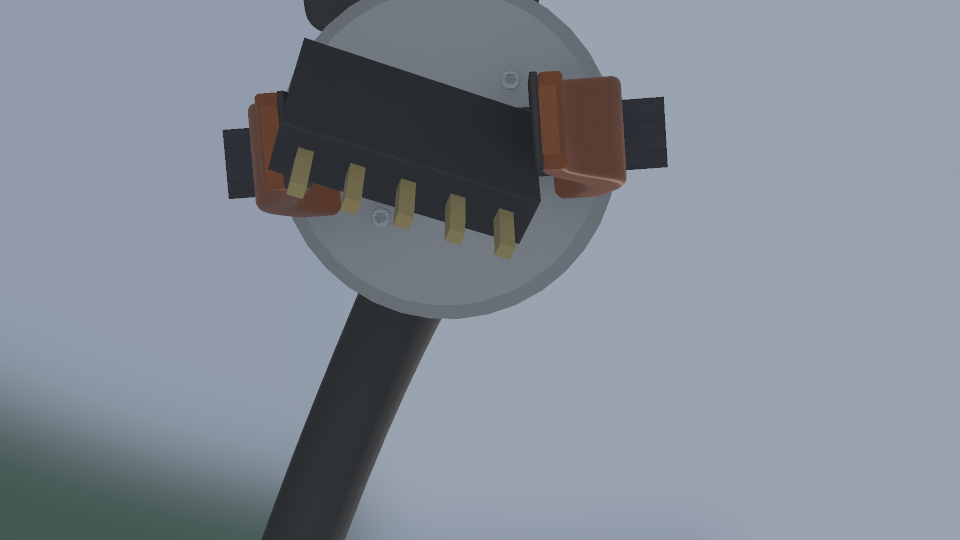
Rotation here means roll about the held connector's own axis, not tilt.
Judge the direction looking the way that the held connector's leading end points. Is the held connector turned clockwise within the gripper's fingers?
No

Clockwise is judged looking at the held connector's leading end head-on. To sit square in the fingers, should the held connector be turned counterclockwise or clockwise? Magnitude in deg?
Counterclockwise, 25°
